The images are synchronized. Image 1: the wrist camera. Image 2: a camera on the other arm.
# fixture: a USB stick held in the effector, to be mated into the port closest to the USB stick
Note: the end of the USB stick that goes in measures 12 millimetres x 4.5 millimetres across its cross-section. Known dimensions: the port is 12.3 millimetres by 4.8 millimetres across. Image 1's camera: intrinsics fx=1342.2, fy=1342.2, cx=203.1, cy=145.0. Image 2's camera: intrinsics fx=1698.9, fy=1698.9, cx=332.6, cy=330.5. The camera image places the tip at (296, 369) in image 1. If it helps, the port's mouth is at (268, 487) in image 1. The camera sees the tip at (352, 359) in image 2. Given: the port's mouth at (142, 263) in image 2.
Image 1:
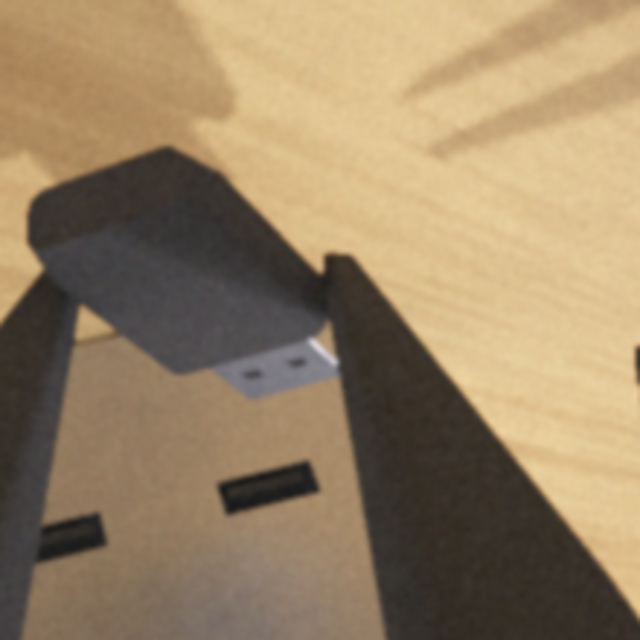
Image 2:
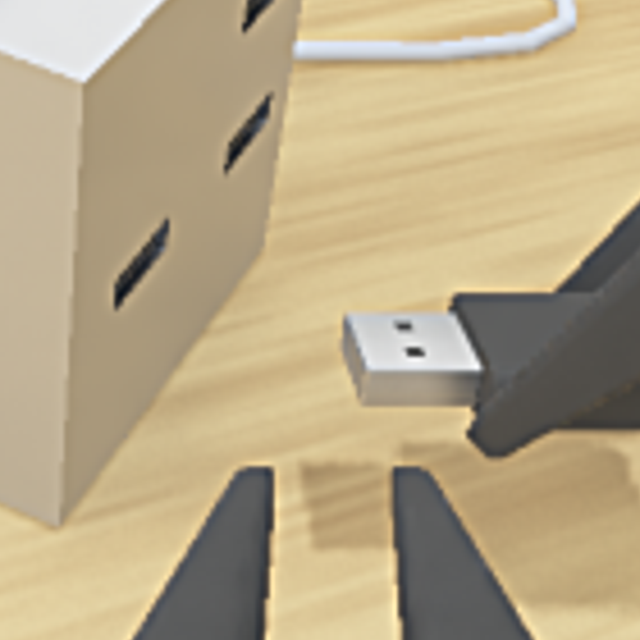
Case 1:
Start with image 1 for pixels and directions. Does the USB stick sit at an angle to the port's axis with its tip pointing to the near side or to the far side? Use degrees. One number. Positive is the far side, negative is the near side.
+13

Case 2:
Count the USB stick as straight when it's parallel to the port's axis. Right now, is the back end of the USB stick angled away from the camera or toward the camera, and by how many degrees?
Toward the camera, 13 degrees

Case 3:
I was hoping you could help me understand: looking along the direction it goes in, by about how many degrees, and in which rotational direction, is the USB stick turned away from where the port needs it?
16° clockwise

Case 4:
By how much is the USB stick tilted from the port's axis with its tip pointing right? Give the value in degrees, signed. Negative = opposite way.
+28

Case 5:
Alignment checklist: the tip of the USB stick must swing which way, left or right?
left

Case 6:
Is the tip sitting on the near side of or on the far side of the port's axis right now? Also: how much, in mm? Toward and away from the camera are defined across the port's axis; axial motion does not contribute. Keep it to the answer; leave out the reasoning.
Far side, 0.4 mm
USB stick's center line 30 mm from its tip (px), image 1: (158, 248)
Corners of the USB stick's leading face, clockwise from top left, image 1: (247, 364), (344, 337), (349, 375), (249, 401)
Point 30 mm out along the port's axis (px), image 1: (280, 343)
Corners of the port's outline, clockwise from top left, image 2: (170, 214), (166, 248), (112, 315), (115, 280)
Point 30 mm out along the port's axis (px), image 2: (405, 368)
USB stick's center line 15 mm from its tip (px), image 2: (494, 359)
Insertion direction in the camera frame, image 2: [-0.91, -0.36, 0.19]
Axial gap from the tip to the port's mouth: 24.9 mm
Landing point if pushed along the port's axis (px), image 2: (133, 271)
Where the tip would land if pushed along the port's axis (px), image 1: (285, 486)

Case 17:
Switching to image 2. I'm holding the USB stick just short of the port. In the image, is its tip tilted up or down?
Down

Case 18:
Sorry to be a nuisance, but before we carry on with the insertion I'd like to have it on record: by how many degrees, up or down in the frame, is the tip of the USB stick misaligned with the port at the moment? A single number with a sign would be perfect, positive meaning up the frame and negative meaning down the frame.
-21°
